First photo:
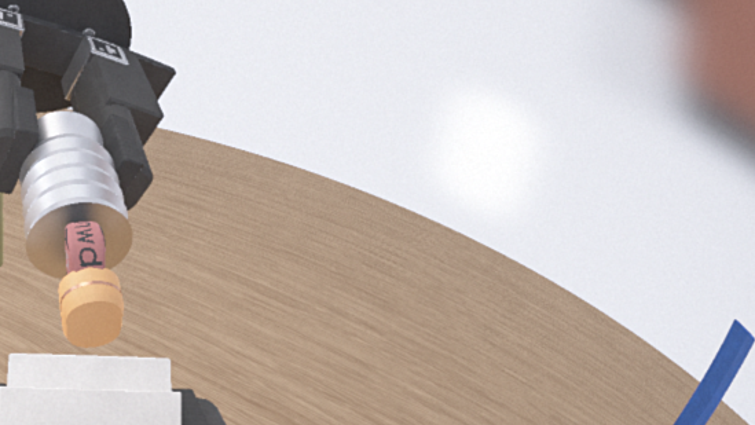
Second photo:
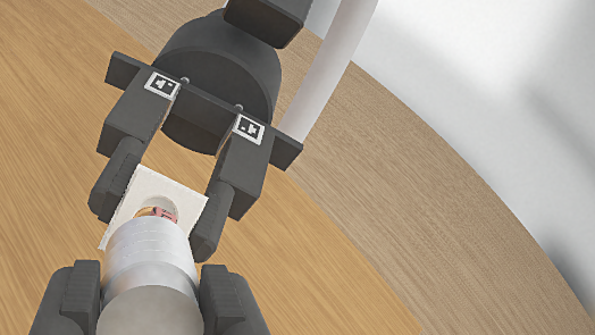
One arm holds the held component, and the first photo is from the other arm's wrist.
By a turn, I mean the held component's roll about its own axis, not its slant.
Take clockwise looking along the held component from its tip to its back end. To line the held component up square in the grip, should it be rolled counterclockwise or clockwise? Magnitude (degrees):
Clockwise, 25 degrees

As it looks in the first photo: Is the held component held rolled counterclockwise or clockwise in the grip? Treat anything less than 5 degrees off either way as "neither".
Counterclockwise

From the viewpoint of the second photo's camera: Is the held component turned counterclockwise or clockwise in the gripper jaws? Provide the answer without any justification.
Clockwise

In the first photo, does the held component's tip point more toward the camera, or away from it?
Toward

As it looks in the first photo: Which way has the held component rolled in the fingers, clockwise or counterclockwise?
Counterclockwise
